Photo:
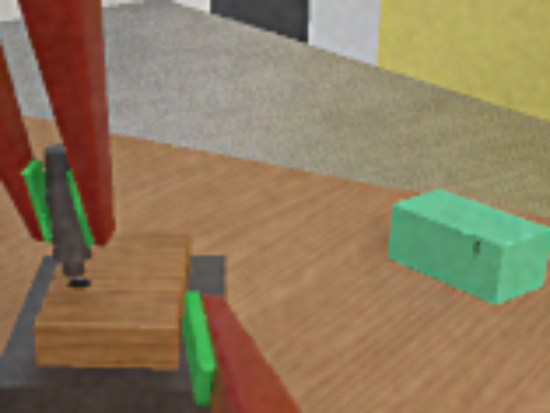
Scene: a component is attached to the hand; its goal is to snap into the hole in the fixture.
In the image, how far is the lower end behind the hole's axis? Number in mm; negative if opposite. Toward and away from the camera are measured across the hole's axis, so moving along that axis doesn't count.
0.7
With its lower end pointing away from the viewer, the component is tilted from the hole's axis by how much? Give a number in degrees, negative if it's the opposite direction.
-5
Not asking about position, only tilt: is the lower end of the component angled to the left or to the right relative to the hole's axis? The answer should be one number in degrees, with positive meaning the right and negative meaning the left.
2
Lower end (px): (74, 274)
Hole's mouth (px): (79, 283)
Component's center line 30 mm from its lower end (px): (64, 163)
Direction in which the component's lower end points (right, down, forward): [0.09, 0.92, 0.38]
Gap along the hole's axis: 2.5 mm
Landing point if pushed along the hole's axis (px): (75, 282)
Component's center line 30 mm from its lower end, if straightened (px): (67, 166)
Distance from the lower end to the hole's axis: 1.4 mm
